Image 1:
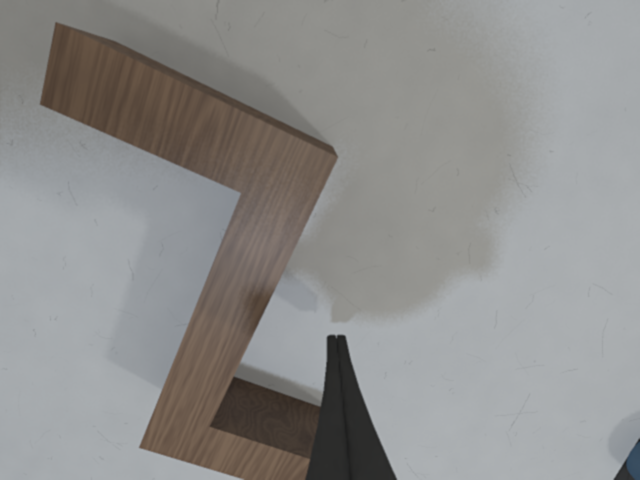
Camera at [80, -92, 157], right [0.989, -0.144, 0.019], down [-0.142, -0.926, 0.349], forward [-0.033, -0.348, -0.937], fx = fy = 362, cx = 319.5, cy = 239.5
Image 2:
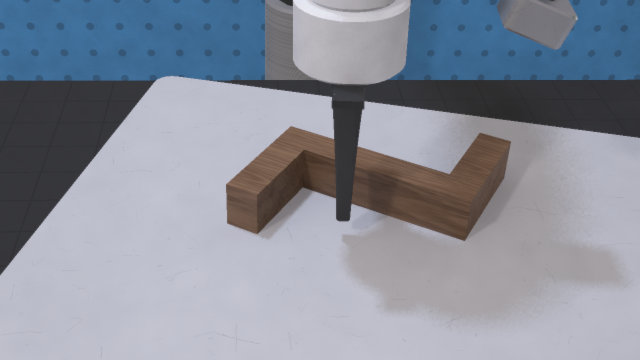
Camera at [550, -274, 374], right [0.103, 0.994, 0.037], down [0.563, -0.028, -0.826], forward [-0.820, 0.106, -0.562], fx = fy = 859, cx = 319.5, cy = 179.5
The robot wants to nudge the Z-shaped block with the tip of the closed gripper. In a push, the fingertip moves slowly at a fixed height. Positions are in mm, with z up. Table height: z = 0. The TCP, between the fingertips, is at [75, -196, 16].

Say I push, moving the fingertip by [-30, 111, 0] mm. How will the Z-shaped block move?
It slides, and turns counterclockwise by about 20° (seen from above).

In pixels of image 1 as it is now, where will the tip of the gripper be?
[215, 99]

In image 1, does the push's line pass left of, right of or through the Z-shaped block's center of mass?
Right of it

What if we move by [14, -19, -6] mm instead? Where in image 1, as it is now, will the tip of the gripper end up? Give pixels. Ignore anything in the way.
[367, 362]
